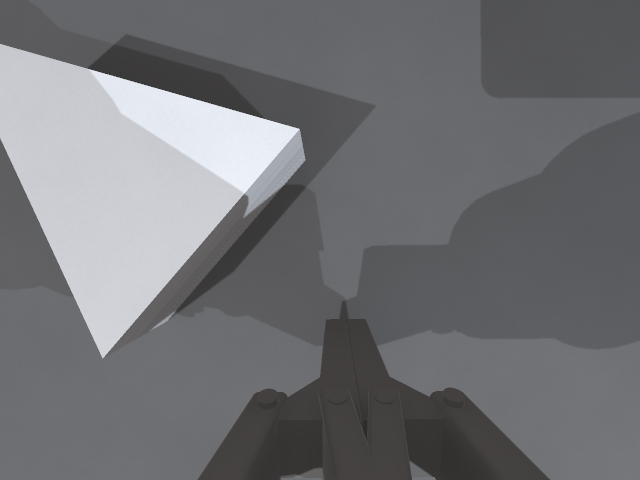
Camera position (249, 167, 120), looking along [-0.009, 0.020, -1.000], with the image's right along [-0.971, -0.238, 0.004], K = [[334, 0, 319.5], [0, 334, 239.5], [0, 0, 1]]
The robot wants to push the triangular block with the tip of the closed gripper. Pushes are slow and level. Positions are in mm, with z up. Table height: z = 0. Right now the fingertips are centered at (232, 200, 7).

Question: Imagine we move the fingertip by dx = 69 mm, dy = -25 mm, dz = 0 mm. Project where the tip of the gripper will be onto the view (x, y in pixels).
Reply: (163, 219)

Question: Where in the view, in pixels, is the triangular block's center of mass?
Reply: (153, 184)

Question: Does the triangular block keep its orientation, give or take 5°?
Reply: No.
